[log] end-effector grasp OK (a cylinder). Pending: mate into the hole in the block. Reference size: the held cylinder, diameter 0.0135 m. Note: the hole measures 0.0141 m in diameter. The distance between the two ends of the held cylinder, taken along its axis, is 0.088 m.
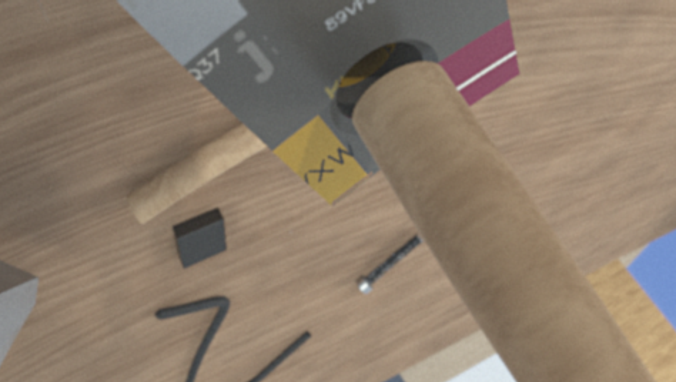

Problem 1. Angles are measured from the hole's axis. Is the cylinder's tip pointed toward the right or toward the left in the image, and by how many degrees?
Toward the right, 4°
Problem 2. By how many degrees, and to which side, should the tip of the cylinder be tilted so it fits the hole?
4° to the left
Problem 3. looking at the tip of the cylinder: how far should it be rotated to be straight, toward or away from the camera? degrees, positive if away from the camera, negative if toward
+6°
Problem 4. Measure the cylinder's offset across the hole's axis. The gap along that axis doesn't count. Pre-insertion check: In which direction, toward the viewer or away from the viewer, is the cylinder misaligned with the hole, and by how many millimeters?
Toward the viewer, 4 mm
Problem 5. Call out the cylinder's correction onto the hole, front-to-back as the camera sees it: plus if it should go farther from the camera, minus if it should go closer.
+4 mm
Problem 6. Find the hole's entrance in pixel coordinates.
(385, 88)
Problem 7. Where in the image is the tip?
(399, 98)
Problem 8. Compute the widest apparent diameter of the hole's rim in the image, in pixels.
101 px
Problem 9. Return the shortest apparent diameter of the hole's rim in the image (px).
59 px
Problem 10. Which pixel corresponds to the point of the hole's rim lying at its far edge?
(402, 110)
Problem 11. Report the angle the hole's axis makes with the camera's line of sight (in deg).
52°
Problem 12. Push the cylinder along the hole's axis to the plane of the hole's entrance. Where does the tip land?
(377, 70)
